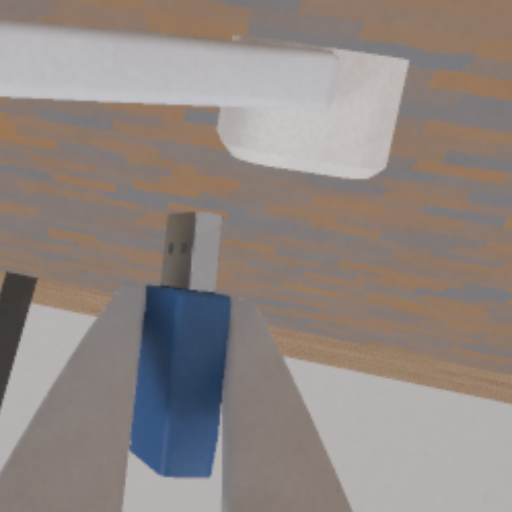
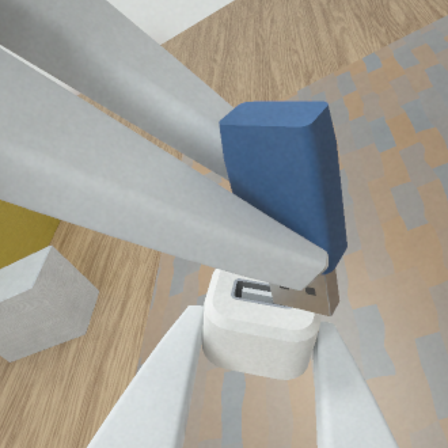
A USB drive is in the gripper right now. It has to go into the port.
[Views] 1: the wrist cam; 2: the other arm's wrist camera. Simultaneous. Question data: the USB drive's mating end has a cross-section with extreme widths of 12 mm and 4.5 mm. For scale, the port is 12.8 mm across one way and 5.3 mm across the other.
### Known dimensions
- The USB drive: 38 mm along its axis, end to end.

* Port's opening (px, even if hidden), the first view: x=290, y=158
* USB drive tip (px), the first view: x=194, y=214
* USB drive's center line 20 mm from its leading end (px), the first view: x=181, y=341
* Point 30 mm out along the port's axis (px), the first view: x=253, y=352
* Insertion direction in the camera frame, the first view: [0.15, -0.97, -0.19]
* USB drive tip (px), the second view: x=306, y=302
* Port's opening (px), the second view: x=263, y=293
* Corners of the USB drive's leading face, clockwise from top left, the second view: x=282, y=288, x=340, y=301, x=331, y=317, x=272, y=303
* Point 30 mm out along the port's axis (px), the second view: x=281, y=183
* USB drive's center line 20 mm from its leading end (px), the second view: x=290, y=216
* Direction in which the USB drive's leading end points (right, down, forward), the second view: [0.22, 0.79, 0.57]
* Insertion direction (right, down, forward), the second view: [-0.06, 0.74, 0.66]
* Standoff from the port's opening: 12.1 mm
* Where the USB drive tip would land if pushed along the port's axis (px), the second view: x=296, y=341
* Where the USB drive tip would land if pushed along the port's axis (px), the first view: x=207, y=138
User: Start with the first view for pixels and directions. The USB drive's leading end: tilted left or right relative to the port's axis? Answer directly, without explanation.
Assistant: Left
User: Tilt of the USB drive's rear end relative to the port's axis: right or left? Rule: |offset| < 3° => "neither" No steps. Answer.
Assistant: Right
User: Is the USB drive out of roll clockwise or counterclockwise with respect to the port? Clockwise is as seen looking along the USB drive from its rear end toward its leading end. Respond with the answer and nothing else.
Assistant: Clockwise
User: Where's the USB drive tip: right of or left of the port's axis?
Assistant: Left
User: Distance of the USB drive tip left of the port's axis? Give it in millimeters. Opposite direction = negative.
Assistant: 12.7
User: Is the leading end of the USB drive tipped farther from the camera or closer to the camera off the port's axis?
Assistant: Farther
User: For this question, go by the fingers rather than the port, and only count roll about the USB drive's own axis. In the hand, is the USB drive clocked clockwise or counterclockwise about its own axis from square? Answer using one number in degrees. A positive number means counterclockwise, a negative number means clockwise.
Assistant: -20
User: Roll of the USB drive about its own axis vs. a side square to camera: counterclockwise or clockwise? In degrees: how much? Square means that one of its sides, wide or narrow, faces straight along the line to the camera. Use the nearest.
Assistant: 23° clockwise
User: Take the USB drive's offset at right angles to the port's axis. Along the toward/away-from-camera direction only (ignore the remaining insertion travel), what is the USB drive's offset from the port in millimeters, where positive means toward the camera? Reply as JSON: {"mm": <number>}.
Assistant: {"mm": -7.0}
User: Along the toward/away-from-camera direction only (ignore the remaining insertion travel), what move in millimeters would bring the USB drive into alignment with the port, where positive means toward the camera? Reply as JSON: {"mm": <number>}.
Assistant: {"mm": 7.0}
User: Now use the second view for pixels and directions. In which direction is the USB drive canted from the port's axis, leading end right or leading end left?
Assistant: Right
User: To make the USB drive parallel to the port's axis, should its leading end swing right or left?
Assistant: Left
